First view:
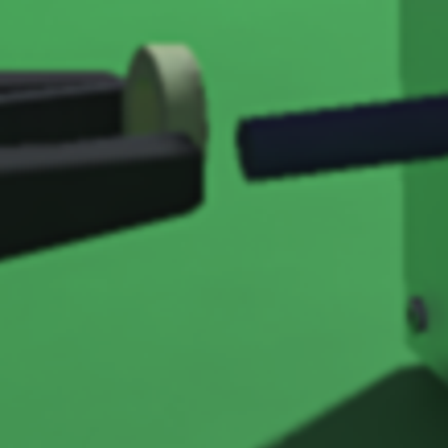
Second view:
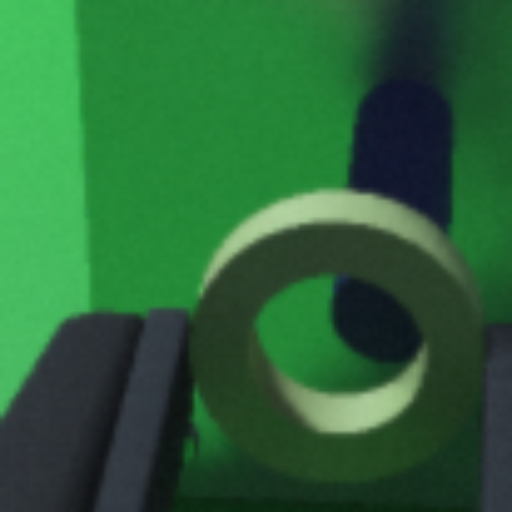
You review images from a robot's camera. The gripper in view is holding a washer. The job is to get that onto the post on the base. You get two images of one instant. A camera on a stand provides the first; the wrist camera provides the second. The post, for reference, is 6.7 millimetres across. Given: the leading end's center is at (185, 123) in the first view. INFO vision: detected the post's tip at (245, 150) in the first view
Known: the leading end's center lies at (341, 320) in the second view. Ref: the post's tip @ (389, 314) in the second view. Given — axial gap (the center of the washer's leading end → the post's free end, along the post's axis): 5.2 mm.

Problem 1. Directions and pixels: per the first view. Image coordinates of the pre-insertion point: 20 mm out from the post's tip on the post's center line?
(45, 175)
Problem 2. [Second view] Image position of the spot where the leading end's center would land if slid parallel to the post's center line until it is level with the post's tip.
(347, 270)
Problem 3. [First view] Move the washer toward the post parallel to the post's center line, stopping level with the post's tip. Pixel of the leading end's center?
(236, 117)
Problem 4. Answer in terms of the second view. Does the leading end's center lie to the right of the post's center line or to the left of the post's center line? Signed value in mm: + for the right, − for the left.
-2.6
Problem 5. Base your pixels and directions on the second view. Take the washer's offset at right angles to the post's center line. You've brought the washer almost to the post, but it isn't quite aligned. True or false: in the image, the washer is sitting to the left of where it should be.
True
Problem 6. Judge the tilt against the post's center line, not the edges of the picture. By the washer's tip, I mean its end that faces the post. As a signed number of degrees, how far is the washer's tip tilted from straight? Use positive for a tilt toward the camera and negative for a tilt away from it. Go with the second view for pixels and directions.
-5°
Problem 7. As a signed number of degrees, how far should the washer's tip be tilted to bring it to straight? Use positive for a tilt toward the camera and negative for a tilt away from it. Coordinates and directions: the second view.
+5°
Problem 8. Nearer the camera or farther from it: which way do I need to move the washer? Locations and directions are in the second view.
Farther from it.
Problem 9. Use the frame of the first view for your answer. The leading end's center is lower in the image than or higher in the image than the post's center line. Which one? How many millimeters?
higher, 3.4 mm
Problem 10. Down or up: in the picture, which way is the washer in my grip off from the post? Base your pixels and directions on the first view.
up
